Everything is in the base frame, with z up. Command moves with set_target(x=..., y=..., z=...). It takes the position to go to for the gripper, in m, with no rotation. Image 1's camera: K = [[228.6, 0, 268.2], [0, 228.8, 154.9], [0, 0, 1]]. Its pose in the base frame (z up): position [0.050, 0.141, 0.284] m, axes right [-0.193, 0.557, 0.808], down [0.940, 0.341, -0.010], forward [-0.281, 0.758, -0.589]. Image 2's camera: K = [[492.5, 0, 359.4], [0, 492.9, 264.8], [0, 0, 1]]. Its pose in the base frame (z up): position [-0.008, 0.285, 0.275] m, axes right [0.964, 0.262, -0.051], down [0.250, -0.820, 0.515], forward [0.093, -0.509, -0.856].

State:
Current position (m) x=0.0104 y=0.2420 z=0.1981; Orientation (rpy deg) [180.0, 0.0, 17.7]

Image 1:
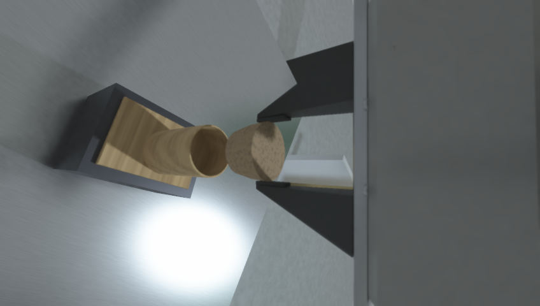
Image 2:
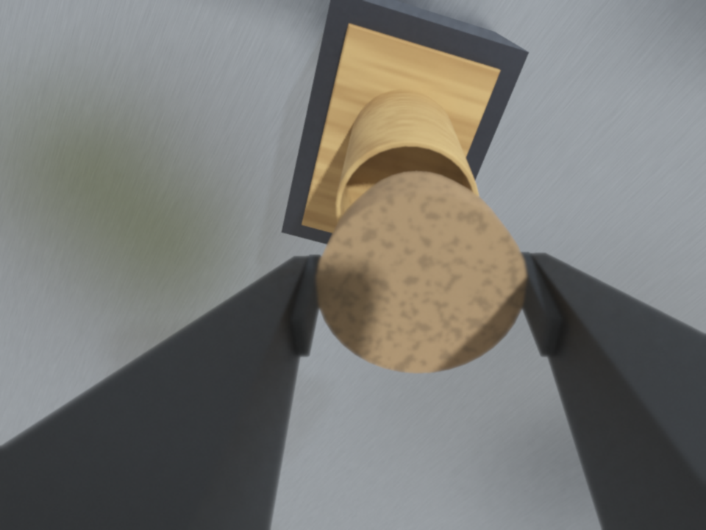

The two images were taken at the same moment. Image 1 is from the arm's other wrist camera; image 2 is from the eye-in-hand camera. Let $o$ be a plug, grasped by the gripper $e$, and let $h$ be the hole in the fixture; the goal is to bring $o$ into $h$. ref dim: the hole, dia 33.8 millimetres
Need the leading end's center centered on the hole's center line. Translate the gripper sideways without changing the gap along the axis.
set_target(x=0.0110, y=0.2372, z=0.1981)
